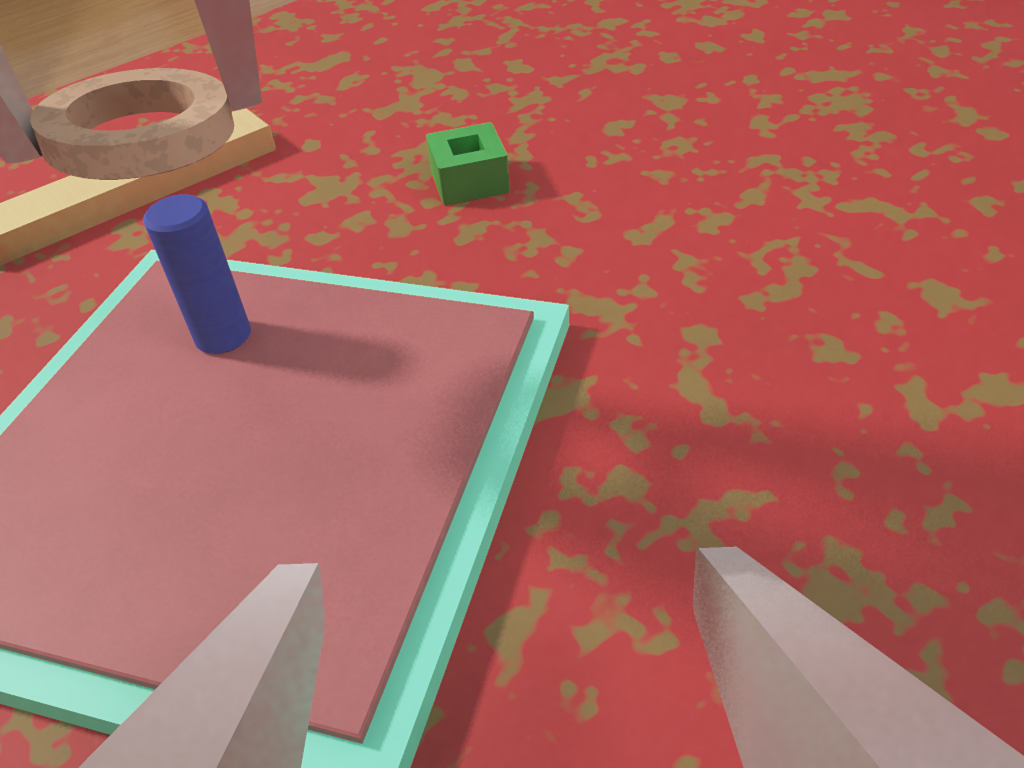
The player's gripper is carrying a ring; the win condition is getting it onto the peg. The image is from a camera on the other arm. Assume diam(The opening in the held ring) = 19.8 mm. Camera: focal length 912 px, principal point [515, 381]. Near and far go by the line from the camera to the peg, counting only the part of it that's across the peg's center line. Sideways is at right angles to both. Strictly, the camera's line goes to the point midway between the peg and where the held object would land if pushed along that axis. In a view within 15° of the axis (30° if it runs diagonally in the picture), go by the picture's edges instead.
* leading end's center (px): [141, 137]
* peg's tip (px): [174, 209]
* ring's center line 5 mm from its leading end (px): [132, 108]
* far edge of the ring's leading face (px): [127, 104]
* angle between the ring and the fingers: 14.0°
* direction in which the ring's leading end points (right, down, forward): [0.01, 0.76, 0.64]
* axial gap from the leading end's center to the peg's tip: 20.7 mm
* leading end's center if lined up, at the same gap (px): [134, 109]
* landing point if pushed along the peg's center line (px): [181, 240]

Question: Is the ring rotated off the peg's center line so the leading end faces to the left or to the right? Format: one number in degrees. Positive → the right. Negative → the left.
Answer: -4.7

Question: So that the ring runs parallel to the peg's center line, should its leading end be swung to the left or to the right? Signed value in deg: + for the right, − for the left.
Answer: +4.7

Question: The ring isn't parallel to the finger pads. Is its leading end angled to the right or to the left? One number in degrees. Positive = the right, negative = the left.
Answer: -5.4

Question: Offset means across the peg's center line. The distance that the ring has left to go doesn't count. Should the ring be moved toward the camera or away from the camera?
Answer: away from the camera

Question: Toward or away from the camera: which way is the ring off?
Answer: Toward the camera

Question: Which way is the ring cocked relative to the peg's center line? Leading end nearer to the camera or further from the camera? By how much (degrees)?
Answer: nearer, 2.9°

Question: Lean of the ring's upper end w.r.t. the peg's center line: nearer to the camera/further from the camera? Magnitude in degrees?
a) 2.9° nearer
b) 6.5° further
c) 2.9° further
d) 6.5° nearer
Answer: c
